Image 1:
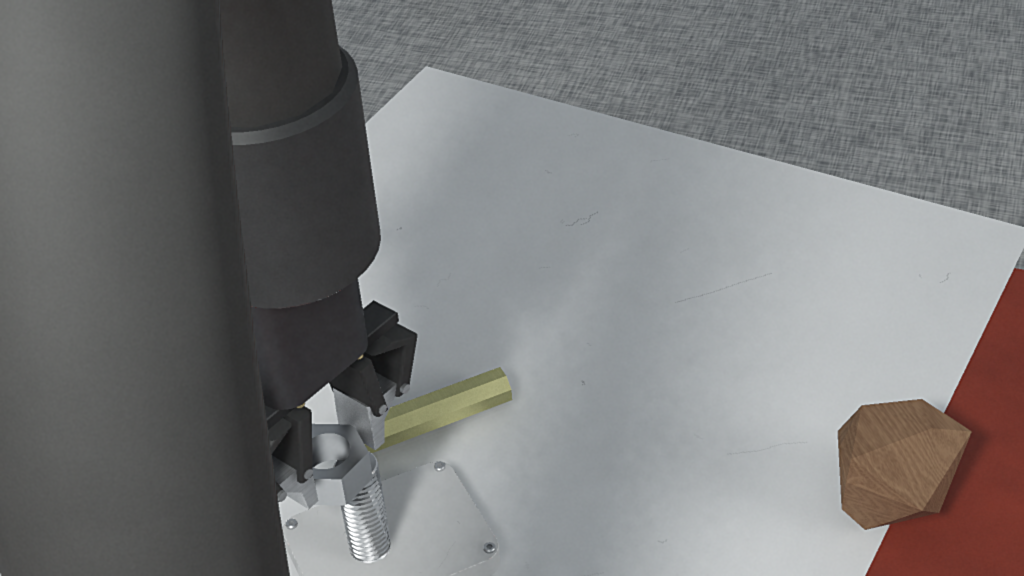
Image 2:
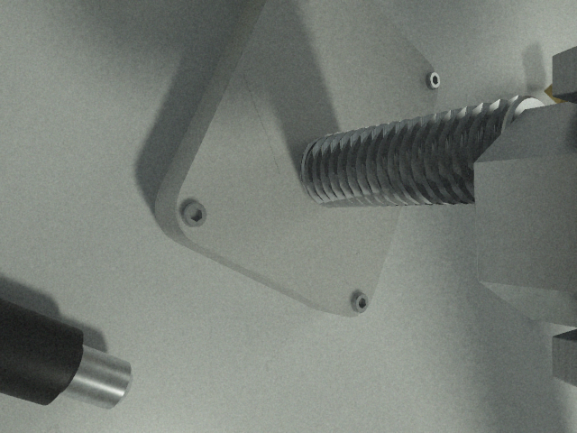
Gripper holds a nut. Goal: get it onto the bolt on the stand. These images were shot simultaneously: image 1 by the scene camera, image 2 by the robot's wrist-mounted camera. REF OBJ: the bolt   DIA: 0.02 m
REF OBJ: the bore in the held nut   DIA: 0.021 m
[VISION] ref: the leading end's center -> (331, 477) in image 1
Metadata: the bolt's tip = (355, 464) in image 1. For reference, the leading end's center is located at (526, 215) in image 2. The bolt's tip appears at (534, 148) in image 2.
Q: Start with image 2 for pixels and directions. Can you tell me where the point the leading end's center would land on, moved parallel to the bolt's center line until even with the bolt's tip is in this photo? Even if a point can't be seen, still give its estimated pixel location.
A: (525, 215)
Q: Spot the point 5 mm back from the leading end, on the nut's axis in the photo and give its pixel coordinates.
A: (555, 215)
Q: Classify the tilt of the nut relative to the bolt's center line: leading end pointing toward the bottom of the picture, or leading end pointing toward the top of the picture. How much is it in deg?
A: 0°
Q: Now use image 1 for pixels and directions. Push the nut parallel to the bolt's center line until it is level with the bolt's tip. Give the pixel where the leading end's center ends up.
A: (331, 477)
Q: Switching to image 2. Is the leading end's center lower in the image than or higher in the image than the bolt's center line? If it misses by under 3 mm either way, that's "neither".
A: Lower
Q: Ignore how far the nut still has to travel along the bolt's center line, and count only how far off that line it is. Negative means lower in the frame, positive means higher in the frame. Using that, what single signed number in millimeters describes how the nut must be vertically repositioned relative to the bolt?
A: +11.8 mm
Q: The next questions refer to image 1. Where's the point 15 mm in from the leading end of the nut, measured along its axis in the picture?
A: (326, 454)
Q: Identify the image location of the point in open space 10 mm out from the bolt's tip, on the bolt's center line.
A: (352, 448)
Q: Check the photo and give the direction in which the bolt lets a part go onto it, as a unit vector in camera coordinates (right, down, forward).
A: [0.05, 0.75, 0.65]
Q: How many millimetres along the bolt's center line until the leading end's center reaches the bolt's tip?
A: 0.2 mm
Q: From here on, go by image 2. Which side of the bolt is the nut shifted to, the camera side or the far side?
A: The camera side, 4.1 mm.
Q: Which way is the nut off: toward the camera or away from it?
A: Toward the camera, 4.1 mm.
